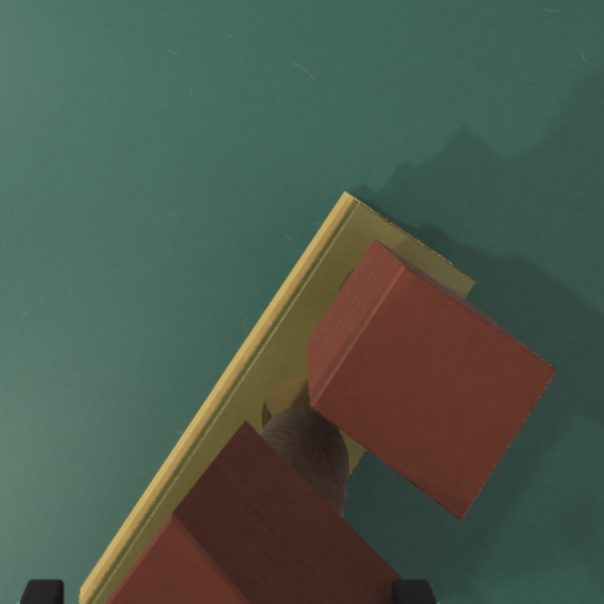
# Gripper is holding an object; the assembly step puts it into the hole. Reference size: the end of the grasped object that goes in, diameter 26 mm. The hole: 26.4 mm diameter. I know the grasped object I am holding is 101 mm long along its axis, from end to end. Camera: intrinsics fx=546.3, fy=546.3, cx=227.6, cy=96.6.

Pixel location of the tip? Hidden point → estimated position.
(302, 458)

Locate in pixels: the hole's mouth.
(301, 419)

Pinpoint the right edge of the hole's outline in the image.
(342, 421)

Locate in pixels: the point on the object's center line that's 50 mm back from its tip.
(270, 546)

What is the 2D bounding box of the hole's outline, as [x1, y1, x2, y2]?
[261, 377, 342, 463]

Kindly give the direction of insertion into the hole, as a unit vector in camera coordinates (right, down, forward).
[0.12, 0.12, 0.99]

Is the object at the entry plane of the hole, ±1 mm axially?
No

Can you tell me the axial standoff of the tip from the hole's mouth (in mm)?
24.0 mm

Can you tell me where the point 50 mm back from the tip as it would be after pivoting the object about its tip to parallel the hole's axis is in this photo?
(307, 594)

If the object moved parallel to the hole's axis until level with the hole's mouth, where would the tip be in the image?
(301, 419)

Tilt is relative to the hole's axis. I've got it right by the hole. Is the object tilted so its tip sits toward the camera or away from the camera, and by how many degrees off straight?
Tip away from the camera, 9°

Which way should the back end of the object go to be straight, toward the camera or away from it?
Away from the camera, by 9°.

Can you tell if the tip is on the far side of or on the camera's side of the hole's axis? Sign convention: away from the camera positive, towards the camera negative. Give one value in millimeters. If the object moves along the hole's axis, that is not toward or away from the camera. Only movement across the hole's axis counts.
-0.1

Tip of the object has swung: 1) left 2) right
2

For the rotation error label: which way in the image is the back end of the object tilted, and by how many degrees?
Left, 8°

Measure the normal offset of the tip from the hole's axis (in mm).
0.1 mm
